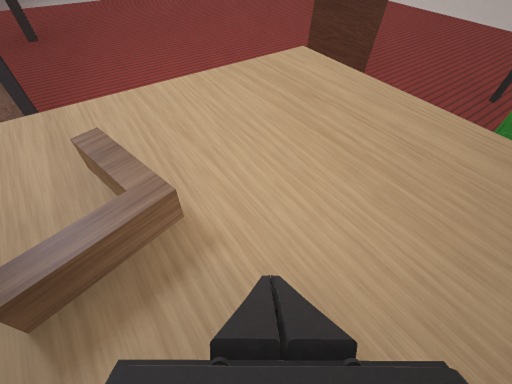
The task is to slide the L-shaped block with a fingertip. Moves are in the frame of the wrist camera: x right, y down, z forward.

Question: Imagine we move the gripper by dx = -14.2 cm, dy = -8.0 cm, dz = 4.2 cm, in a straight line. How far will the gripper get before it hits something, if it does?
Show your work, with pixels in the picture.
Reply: Path of the gripper's tip: (270, 285) to (41, 134)
Height above the table: 1.4 cm to 3.2 cm
After 6.9 cm, a finger hits the L-shaped block at (152, 204).
Answer: About 6.9 cm
